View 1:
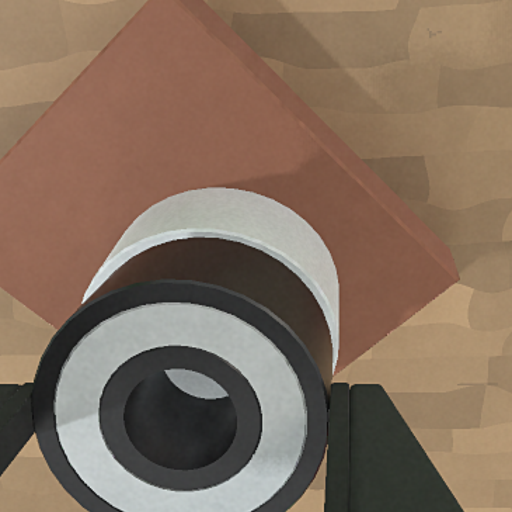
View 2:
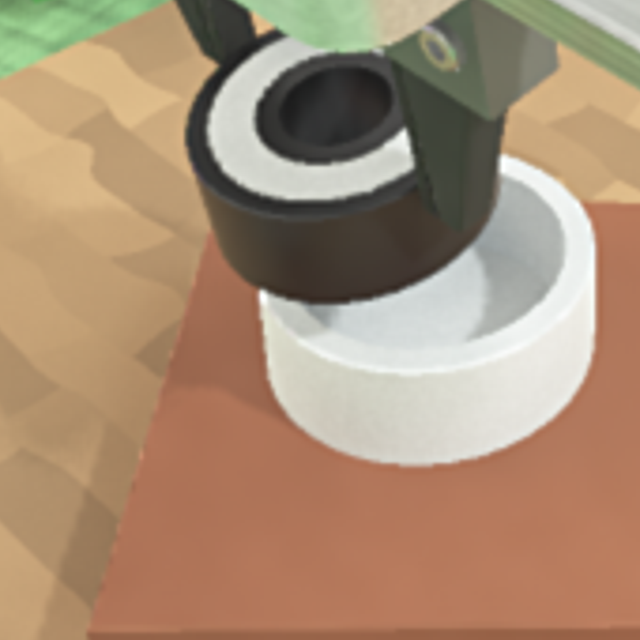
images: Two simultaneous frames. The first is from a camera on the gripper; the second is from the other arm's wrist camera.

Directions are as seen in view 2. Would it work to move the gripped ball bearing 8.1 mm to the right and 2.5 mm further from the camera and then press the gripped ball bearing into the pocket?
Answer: No. Swing the gripped ball bearing's rear end 7° to the right and 6° further from the camera, pivoting on its leading end. Then make that move, and slide it straight in.
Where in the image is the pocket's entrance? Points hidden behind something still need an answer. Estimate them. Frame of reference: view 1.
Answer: [209, 345]
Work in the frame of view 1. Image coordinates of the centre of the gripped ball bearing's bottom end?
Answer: [208, 356]
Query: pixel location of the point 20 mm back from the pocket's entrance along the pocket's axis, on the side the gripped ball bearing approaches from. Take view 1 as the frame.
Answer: [180, 439]
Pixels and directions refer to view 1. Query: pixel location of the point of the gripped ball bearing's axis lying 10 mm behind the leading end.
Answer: [190, 397]
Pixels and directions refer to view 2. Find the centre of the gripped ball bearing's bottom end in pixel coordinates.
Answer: [358, 191]
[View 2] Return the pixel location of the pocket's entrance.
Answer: [428, 249]
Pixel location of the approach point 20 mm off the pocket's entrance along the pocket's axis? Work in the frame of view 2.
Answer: [421, 125]
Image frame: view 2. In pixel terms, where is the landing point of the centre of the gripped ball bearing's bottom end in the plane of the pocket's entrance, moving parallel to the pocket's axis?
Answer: [364, 269]
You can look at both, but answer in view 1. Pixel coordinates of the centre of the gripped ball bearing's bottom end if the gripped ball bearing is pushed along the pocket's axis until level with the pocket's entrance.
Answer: [223, 304]
